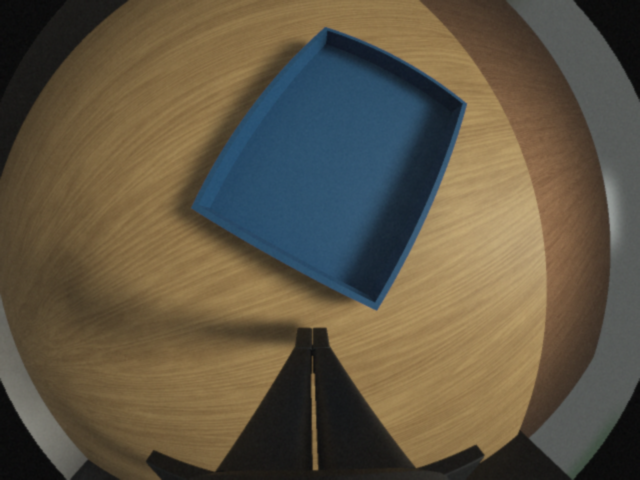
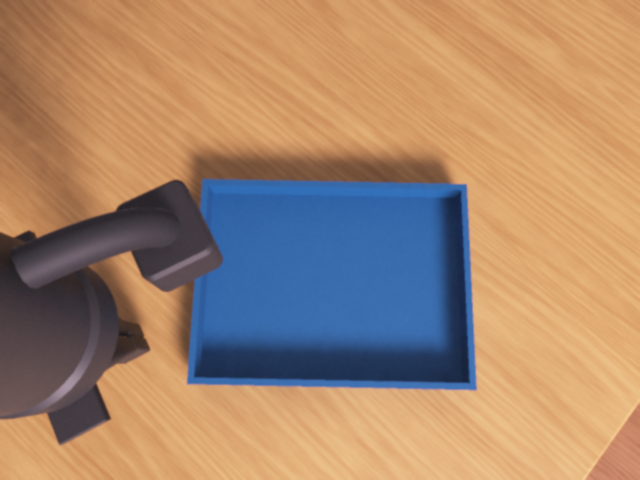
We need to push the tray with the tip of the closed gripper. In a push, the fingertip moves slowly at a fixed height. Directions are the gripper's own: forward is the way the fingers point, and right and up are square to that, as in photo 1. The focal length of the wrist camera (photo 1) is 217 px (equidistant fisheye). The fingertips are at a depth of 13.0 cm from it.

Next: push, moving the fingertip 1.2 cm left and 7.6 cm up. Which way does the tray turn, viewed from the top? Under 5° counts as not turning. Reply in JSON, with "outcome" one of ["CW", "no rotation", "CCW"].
{"outcome": "CW"}

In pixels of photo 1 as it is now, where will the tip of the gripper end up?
(291, 220)

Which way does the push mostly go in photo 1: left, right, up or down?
up

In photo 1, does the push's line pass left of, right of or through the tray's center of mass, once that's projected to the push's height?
Left of it
